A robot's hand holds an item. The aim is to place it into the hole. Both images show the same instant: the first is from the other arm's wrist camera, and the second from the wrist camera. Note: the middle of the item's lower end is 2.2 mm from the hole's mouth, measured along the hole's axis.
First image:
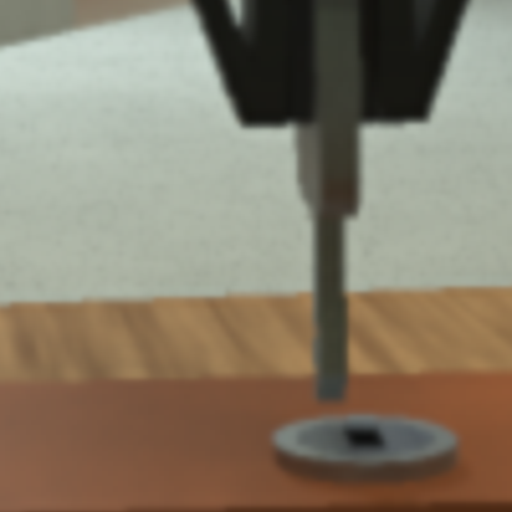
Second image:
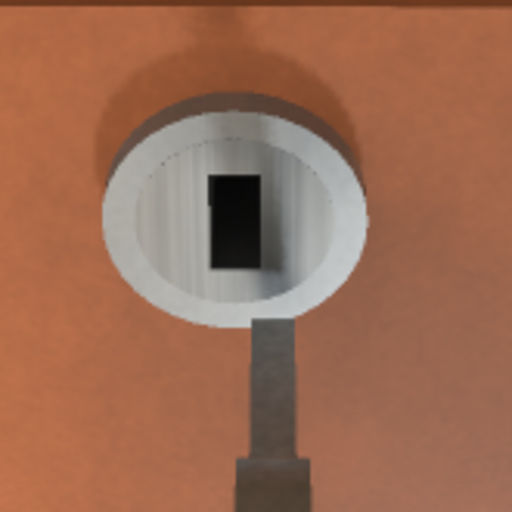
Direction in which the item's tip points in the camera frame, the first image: [0.02, 1.00, 0.06]
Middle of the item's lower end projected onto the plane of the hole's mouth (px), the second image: (273,306)
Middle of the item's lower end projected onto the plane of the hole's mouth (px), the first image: (330,420)
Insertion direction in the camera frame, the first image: [0.02, 1.00, 0.06]
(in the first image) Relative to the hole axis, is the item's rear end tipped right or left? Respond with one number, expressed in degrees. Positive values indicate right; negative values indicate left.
0
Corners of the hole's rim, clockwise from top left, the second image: (208,174), (260,174), (260,270), (209,270)
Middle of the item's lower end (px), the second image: (273,330)
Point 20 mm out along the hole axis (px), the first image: (362,225)
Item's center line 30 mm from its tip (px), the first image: (325,88)
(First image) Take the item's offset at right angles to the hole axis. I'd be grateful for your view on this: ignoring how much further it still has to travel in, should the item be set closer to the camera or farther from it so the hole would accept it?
closer
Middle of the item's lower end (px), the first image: (330,398)
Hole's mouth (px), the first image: (364,438)
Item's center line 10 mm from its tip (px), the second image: (273,456)
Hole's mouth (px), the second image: (234,222)
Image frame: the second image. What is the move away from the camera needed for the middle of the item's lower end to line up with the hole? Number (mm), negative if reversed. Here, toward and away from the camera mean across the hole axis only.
-7
